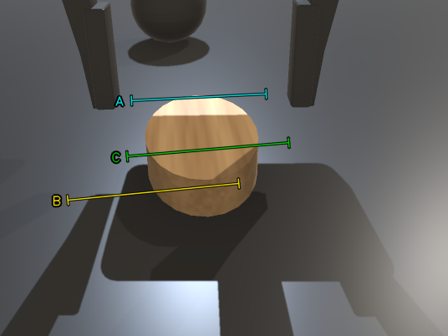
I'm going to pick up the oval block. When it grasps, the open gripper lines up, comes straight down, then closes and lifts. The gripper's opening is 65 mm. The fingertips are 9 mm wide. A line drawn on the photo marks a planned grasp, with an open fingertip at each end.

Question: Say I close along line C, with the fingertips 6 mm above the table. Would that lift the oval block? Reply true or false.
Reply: true
